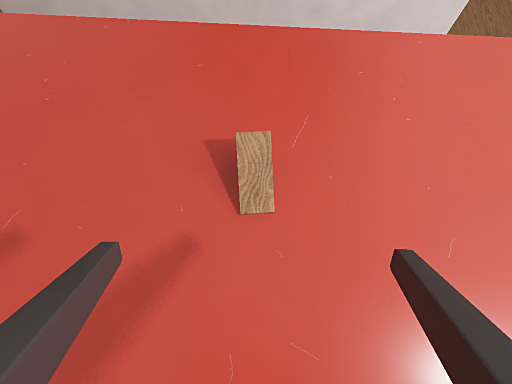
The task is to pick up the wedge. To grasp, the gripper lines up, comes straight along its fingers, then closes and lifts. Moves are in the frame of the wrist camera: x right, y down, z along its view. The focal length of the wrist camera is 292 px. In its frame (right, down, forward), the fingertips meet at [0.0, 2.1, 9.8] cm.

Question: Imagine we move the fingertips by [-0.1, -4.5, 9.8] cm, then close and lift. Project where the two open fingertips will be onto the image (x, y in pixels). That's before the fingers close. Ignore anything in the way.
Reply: [186, 154] and [322, 157]

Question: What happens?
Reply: The fingers miss it, and close on air.

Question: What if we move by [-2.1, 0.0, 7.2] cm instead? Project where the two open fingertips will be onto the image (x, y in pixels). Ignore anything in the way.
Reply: [142, 225] and [298, 229]

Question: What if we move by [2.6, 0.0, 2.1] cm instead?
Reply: [209, 240] and [432, 245]

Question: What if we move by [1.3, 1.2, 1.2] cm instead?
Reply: [170, 275] and [411, 282]

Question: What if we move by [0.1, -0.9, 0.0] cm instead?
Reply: [123, 225] and [394, 231]

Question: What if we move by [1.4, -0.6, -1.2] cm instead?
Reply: [150, 238] and [458, 246]

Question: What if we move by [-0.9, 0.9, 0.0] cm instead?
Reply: [93, 276] and [364, 283]

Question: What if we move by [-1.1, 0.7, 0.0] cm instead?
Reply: [86, 271] and [357, 278]
